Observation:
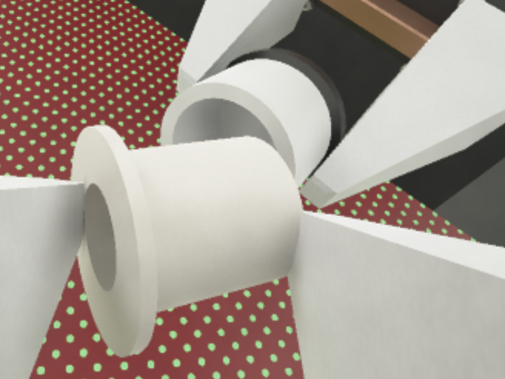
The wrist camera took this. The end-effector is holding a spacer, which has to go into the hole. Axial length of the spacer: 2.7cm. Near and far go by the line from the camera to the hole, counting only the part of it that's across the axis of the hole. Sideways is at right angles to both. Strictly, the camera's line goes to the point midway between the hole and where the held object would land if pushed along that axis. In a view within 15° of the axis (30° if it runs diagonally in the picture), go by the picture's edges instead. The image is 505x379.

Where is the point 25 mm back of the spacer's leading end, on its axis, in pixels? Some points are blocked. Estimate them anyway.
(108, 234)
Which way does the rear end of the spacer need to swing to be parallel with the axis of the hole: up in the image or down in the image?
Down
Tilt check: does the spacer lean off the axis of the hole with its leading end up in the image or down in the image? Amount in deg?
Down, 26°
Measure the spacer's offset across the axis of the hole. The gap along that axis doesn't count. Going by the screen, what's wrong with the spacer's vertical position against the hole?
It's low
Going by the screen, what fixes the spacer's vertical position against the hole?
Bring it higher
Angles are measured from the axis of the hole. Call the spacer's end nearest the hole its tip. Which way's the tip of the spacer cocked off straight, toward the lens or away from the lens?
Toward
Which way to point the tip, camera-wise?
Away from the camera.
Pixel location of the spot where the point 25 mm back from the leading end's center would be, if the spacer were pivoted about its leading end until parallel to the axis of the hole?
(168, 297)
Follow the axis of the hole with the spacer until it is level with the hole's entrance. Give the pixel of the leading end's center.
(280, 179)
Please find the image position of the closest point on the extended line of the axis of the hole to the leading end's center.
(191, 177)
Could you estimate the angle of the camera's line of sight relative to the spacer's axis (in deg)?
56°
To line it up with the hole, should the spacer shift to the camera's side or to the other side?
the other side
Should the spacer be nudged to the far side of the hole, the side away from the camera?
Yes
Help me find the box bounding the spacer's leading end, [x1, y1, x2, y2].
[217, 136, 304, 279]
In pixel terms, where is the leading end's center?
(254, 206)
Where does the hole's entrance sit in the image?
(221, 154)
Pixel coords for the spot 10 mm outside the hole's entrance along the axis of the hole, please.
(194, 175)
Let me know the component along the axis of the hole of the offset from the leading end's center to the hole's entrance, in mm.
11.0 mm
